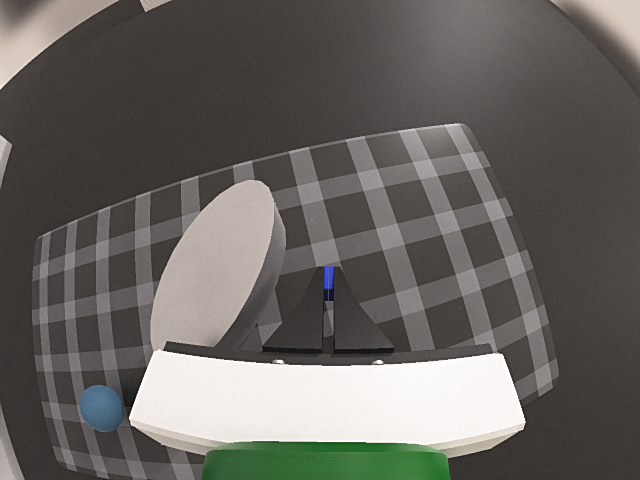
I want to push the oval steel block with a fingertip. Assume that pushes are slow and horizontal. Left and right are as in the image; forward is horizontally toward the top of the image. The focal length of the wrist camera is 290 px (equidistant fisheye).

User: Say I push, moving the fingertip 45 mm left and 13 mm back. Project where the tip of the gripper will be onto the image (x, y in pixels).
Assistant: (240, 297)

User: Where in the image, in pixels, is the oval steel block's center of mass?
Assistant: (223, 279)

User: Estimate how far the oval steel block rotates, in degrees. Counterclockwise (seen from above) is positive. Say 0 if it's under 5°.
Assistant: -14

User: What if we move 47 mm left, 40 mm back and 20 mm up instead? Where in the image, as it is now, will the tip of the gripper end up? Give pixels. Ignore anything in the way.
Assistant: (220, 350)

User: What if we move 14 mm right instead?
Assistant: (357, 271)

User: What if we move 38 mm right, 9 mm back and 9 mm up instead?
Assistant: (408, 284)

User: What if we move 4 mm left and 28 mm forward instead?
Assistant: (319, 220)
